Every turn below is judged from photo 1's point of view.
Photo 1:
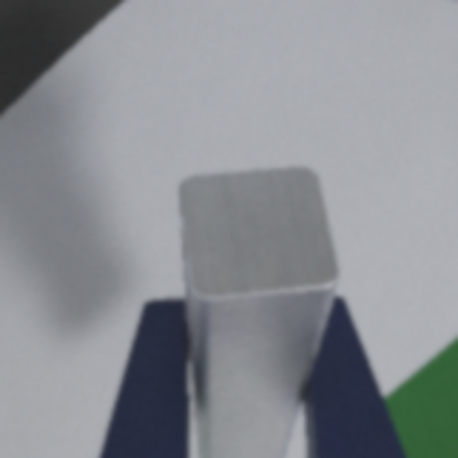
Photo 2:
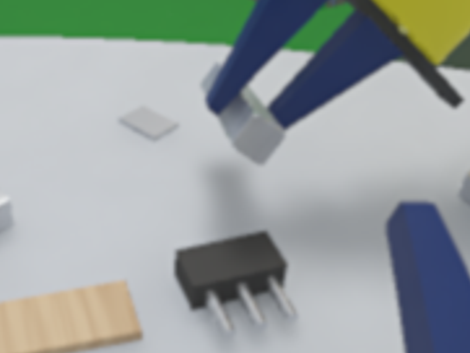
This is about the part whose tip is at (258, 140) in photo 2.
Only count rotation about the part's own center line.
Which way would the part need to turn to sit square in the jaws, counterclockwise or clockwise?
clockwise

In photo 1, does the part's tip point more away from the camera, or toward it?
toward

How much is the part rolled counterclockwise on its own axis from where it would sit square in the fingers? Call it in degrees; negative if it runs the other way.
+5.6
